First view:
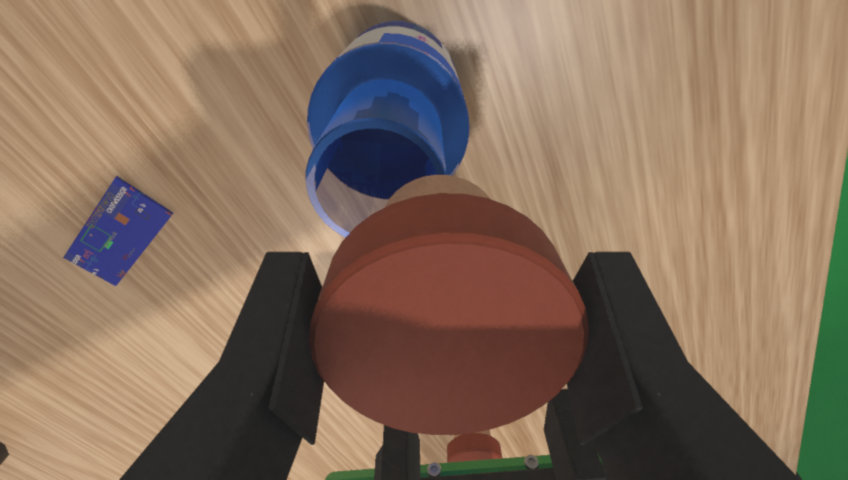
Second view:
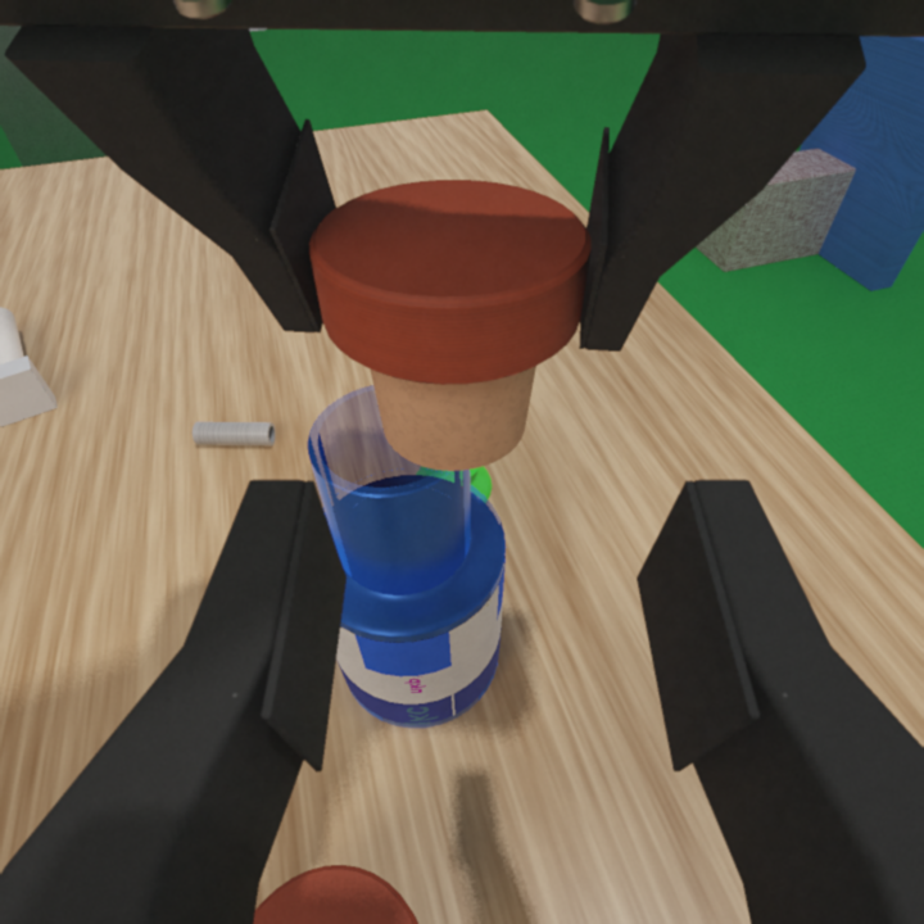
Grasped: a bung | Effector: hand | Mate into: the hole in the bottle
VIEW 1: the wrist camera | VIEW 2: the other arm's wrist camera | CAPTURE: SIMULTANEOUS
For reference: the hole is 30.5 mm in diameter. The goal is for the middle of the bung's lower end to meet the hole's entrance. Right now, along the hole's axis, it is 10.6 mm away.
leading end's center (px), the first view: (439, 230)
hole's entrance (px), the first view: (376, 189)
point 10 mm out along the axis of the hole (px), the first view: (372, 209)
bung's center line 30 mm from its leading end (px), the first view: (445, 320)
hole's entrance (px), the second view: (388, 433)
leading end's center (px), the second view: (454, 420)
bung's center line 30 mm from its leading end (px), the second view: (451, 277)
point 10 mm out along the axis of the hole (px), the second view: (383, 398)
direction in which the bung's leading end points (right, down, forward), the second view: [0.01, 0.71, 0.70]
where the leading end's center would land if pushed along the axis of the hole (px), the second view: (455, 457)
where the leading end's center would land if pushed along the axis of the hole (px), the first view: (438, 207)
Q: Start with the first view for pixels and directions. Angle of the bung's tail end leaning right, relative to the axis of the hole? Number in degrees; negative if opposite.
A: 0.0
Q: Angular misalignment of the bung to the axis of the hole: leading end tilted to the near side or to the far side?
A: far side
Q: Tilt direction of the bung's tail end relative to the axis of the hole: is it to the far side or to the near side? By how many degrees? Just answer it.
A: near side, 2.7°
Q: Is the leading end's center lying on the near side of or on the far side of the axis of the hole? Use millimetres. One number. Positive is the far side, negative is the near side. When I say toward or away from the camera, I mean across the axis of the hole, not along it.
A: 4.0
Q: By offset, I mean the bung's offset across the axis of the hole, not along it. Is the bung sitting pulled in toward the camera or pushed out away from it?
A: Pushed out away from the camera, 4.0 mm.
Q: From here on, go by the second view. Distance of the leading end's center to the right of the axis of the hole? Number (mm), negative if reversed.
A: 13.6
